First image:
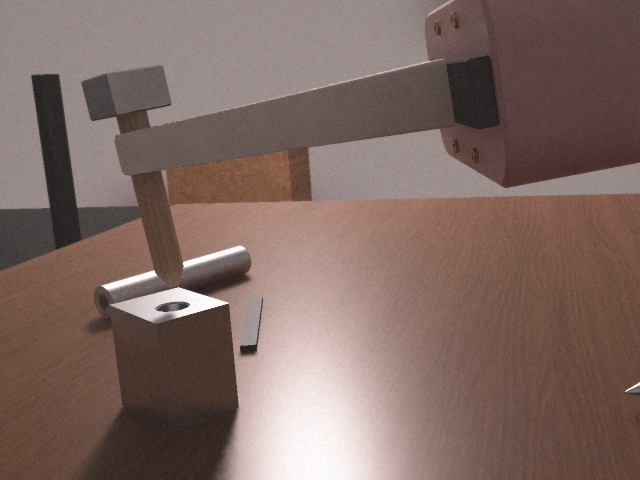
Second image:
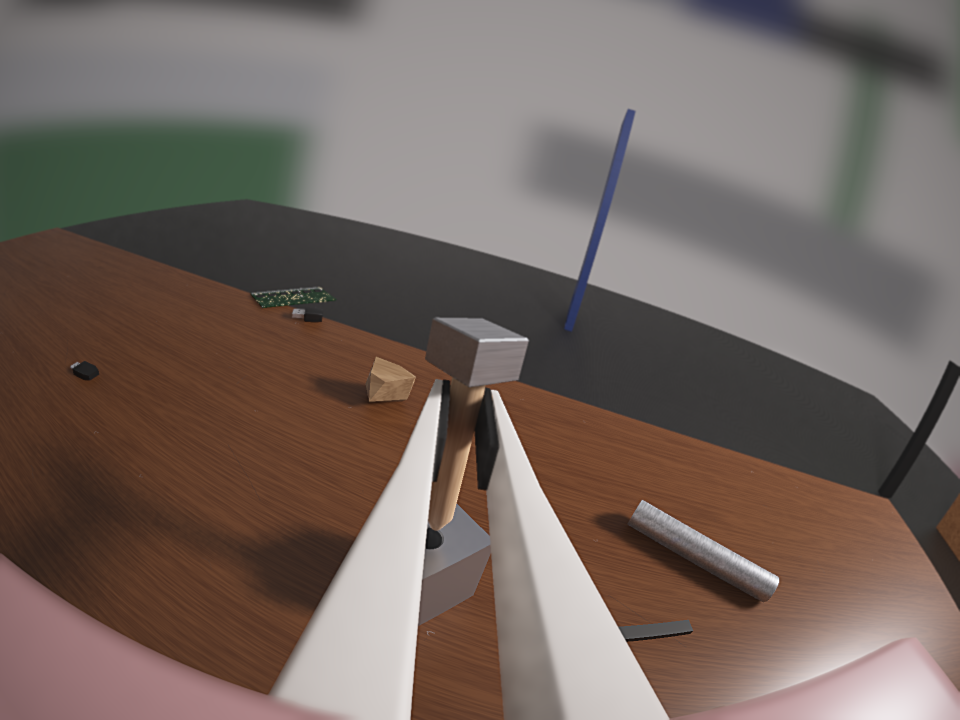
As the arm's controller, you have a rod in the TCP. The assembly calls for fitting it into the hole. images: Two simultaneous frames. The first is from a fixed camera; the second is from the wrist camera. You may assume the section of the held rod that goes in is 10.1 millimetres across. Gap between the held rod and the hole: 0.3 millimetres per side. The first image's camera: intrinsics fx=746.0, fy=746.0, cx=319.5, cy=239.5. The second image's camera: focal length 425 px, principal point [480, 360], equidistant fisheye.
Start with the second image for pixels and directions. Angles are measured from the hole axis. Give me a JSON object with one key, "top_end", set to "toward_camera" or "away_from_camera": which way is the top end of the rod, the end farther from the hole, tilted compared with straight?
{"top_end": "away_from_camera"}

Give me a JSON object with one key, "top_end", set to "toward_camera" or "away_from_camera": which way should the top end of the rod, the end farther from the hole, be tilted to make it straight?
{"top_end": "toward_camera"}

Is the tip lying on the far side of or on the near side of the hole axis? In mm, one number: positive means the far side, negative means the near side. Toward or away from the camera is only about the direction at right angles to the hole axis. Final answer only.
-0.5

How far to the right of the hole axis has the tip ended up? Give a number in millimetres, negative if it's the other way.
1.9

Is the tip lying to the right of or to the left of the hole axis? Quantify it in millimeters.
1.9 mm right
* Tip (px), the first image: [173, 285]
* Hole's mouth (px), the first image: [172, 306]
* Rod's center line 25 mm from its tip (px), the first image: [156, 216]
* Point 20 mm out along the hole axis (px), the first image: [166, 250]
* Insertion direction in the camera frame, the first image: [0.07, 0.98, 0.20]
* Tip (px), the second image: [435, 527]
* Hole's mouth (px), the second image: [427, 537]
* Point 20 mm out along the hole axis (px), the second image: [436, 499]
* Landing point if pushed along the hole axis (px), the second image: [432, 539]
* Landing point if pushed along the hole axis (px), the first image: [175, 304]
